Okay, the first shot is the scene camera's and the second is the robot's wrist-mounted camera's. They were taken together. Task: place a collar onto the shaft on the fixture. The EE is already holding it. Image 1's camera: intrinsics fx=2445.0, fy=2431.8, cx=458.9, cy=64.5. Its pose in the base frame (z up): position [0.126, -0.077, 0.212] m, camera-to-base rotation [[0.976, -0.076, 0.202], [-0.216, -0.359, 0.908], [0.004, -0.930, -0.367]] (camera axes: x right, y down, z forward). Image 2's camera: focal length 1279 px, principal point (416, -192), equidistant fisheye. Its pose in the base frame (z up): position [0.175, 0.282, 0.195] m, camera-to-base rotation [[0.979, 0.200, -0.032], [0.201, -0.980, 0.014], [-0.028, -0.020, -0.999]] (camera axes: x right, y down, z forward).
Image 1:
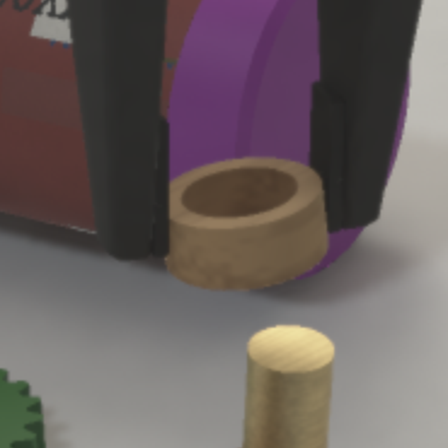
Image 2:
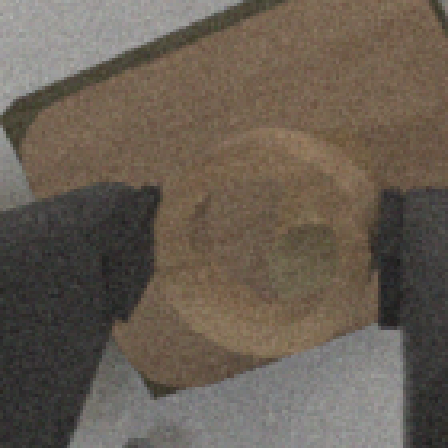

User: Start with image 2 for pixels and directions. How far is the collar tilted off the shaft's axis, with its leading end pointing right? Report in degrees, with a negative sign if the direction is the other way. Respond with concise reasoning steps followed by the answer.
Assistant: Leading end at (279, 228)
10 mm back along its center line: (258, 255)
If it were straight, that would be at (270, 266)
The difference has a component of 13.9 px left
At about 9.73 px/mm, that's 13.9 / 9.73 = 1.4 mm
Its rear end leans asin(1.4 / 10) = 8° that way, so its leading end points right
=> 8

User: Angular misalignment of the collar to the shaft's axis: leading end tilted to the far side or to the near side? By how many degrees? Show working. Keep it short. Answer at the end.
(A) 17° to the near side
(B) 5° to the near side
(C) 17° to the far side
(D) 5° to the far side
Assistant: Leading end at (279, 228)
10 mm back along its center line: (258, 255)
If it were straight, that would be at (270, 266)
The difference has a component of 7.9 px to the near side
At about 8.6 px/mm, that's 7.9 / 8.6 = 0.9 mm
Its rear end leans asin(0.9 / 10) = 5° that way, so its leading end points to the far side
=> D

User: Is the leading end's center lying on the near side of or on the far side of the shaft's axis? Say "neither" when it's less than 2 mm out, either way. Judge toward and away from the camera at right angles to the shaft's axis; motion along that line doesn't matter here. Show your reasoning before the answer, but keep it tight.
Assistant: Image 2: leading end at (279, 228), shaft at (318, 269)
Image 1: leading end at (247, 253), shaft at (291, 348)
Let g be the gap along the axis, d the offset away from image 2's camera, and s the offset to the right in image 2
s ≈ -5.3 mm
In image 2 it looks -3.9 mm out along the axis: 0.43 g + 0.9 d + 0.04 s = -3.9
In image 1 it looks 13.2 mm out along the axis: 0.84 g - 0.52 d + 0.11 s = 13.2
Solving: g = 10.7 mm, d = -9.2 mm
=> near side

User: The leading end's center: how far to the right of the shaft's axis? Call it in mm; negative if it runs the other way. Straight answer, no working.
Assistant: -5.3

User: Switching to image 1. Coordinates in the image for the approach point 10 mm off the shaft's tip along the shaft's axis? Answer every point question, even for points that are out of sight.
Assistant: (294, 288)

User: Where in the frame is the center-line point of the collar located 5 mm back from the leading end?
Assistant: (243, 222)

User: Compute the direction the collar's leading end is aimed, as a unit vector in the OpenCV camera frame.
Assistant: [0.08, 0.92, 0.38]

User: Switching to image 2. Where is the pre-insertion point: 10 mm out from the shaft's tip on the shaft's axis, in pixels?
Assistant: (313, 305)

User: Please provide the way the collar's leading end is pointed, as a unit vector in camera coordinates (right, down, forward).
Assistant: [0.11, 0.04, 0.99]

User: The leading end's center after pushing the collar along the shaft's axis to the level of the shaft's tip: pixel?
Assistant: (287, 193)

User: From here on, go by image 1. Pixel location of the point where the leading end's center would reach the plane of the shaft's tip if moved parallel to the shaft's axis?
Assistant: (244, 317)

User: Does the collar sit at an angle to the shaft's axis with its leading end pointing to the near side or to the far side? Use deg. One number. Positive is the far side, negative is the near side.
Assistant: -4

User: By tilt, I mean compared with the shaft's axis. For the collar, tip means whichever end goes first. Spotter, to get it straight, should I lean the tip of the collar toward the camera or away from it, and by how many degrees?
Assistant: Away from the camera, 4°
